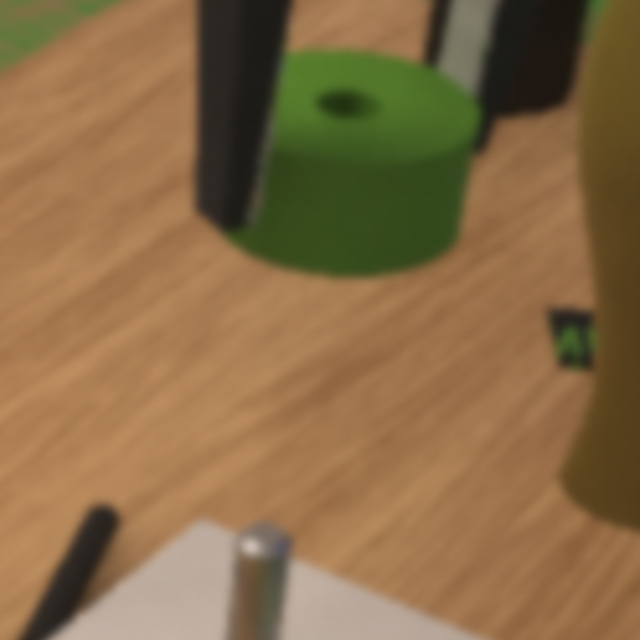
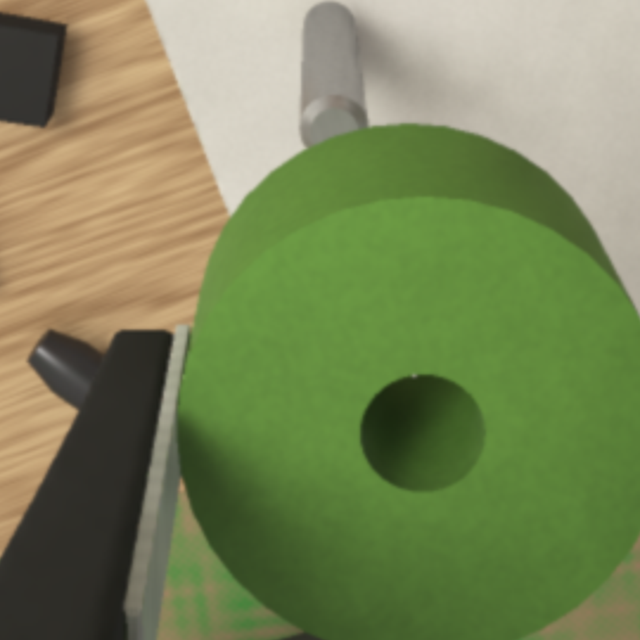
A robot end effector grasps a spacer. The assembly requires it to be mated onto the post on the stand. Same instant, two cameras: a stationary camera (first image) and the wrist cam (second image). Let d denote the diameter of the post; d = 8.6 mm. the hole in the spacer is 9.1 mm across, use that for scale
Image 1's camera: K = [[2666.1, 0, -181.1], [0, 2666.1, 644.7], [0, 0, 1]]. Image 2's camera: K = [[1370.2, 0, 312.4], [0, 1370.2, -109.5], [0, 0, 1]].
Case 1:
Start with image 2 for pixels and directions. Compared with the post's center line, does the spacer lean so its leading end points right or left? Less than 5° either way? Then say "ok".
ok
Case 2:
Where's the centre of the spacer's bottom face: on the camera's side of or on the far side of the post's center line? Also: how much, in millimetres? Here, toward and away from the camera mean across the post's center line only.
far side, 0.7 mm
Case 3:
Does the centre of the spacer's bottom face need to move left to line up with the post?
yes
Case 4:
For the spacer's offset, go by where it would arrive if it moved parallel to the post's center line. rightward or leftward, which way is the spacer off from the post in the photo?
rightward
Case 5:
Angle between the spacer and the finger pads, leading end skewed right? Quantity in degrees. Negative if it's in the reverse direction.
0
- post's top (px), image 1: (265, 533)
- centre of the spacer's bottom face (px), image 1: (333, 217)
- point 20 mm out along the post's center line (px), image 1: (279, 423)
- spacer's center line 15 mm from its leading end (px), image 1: (346, 120)
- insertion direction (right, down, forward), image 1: [0.00, 0.79, 0.61]
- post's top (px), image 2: (334, 131)
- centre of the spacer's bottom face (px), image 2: (407, 325)
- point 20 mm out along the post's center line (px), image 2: (336, 188)
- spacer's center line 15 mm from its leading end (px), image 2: (420, 416)
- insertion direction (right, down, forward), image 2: [0.00, -0.13, 0.99]
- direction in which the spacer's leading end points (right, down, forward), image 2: [0.00, -0.13, 0.99]
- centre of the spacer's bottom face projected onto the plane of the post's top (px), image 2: (378, 132)
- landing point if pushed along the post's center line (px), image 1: (294, 523)
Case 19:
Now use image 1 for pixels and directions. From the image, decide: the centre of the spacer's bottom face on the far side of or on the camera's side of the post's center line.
far side
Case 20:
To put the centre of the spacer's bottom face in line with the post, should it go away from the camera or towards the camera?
towards
